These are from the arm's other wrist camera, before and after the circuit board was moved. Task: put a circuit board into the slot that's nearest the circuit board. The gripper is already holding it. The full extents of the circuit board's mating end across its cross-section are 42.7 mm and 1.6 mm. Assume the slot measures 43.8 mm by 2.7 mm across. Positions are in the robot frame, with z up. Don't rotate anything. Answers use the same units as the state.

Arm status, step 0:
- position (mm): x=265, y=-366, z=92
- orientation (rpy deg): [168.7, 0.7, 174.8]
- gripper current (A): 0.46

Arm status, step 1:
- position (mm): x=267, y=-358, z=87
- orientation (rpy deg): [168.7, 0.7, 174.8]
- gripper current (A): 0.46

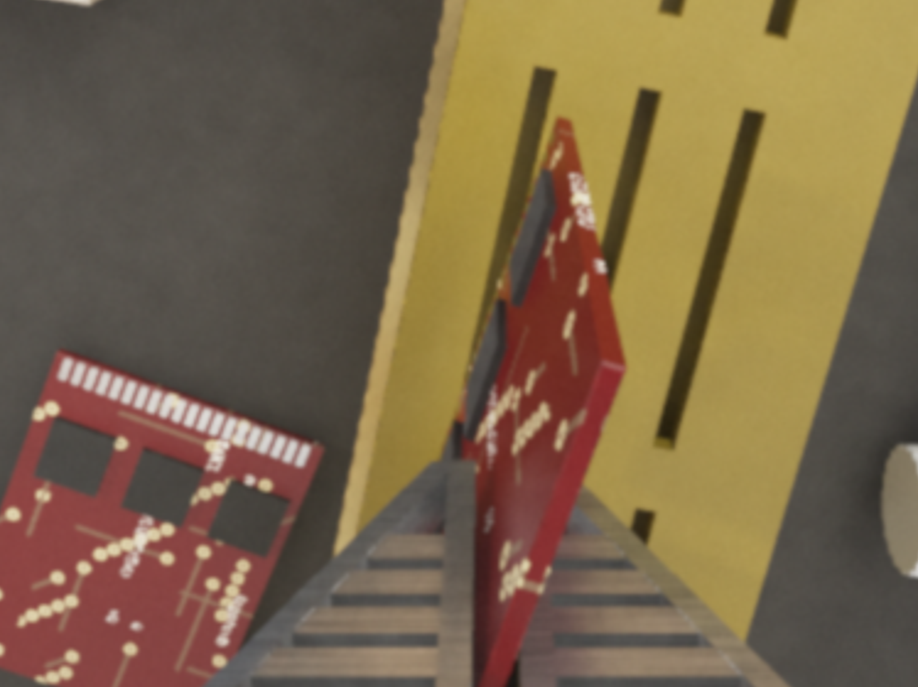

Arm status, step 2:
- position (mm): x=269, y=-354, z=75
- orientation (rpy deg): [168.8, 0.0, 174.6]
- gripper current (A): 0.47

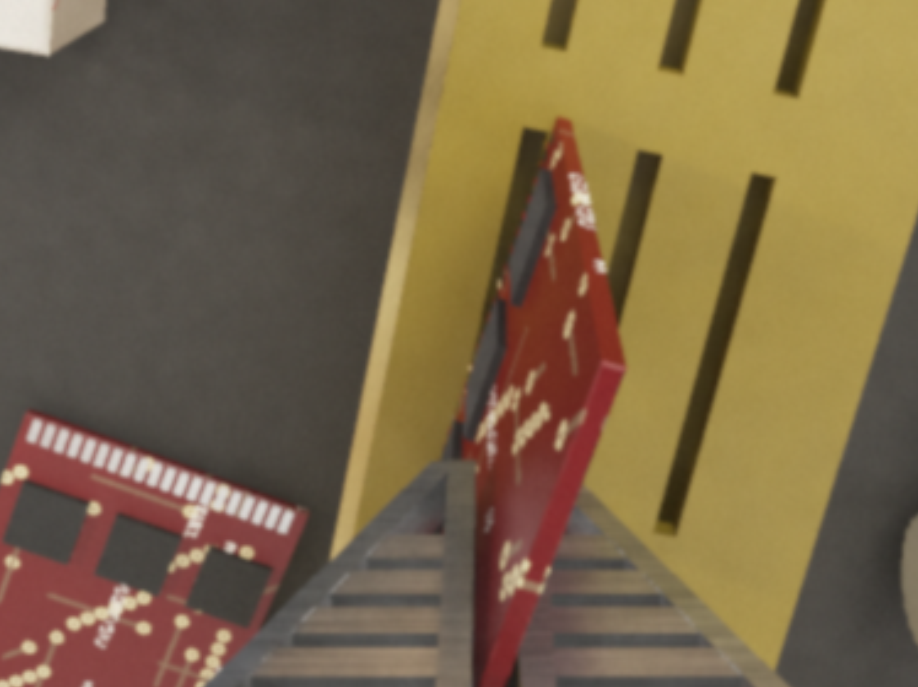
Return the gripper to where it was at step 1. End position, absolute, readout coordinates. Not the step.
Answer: x=267, y=-358, z=87

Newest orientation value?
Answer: [168.8, 0.0, 174.6]
